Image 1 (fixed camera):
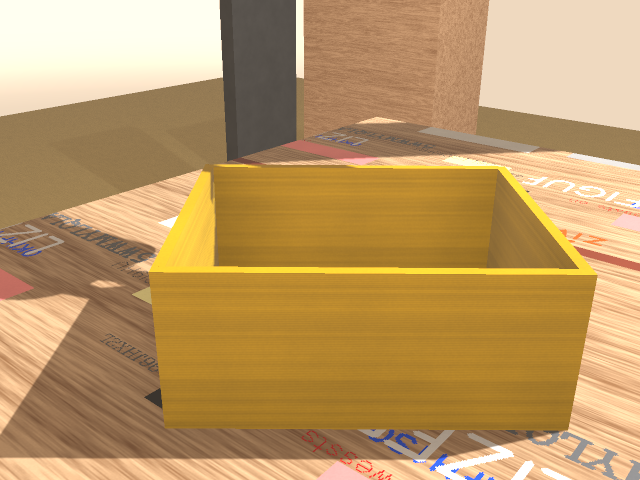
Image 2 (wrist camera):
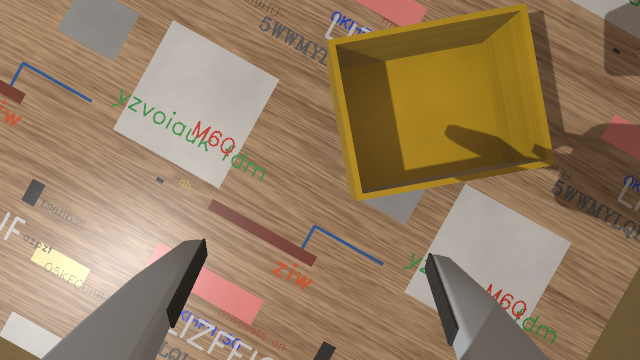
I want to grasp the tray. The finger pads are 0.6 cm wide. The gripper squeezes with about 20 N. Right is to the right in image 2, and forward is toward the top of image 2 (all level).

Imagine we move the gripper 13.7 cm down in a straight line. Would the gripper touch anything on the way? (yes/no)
no
